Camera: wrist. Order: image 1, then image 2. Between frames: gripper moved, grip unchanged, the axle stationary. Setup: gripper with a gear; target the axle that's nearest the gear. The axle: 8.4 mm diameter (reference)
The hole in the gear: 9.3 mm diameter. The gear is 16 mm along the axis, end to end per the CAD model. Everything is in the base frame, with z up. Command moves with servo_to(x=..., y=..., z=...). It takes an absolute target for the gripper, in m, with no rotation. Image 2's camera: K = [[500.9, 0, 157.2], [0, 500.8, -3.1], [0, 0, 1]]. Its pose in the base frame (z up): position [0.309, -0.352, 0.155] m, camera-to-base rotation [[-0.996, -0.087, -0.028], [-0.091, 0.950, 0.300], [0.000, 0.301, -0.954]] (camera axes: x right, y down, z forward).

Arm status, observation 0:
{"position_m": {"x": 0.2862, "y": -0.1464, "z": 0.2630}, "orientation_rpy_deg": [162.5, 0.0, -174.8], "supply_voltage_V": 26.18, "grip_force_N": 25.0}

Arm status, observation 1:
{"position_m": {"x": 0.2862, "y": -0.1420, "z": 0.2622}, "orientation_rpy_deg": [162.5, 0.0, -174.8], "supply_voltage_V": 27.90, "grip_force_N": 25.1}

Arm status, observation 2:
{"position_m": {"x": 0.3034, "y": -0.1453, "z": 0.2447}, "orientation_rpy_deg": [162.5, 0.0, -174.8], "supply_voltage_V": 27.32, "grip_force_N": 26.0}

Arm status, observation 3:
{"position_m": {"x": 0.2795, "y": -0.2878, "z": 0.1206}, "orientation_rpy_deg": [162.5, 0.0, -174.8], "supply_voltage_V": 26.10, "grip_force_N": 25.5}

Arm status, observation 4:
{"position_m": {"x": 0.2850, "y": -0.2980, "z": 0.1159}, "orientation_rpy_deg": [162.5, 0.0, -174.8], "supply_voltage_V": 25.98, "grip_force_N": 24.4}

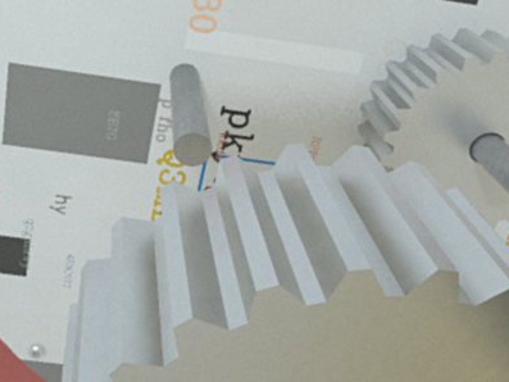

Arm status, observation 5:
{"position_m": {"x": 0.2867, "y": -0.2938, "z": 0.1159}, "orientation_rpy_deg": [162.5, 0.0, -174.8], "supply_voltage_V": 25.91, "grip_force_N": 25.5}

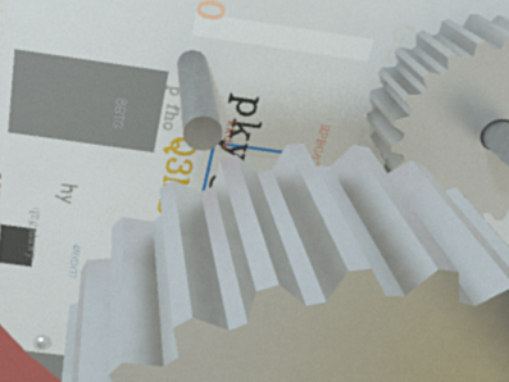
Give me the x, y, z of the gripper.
{"x": 0.2867, "y": -0.2938, "z": 0.1159}
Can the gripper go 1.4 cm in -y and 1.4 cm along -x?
servo_to(x=0.2727, y=-0.3078, z=0.1159)
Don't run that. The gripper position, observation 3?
{"x": 0.2795, "y": -0.2878, "z": 0.1206}
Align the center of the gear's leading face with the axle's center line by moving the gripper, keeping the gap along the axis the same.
servo_to(x=0.2931, y=-0.2921, z=0.1159)
